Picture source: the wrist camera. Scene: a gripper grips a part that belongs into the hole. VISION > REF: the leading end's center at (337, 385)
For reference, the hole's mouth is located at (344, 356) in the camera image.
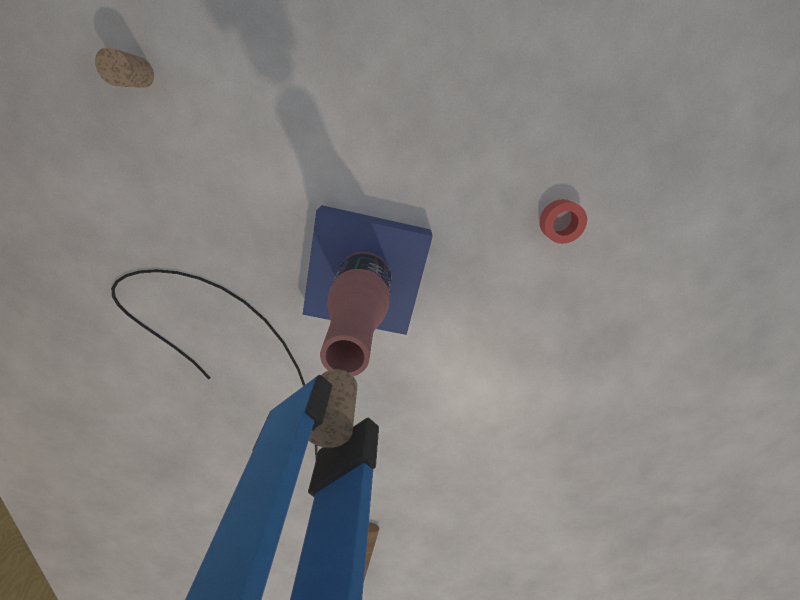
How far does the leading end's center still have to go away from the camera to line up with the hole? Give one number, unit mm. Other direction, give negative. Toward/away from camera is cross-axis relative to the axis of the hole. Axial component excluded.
-0.1
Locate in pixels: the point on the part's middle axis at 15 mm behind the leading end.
(330, 412)
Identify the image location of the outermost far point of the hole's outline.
(341, 372)
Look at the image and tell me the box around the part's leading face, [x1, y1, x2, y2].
[317, 369, 357, 401]
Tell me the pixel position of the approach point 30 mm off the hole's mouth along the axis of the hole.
(333, 402)
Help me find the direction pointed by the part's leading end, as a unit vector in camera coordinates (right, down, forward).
[0.00, -0.41, 0.91]
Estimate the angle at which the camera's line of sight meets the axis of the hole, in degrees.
35
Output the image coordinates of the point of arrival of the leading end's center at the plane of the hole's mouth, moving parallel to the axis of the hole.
(344, 357)
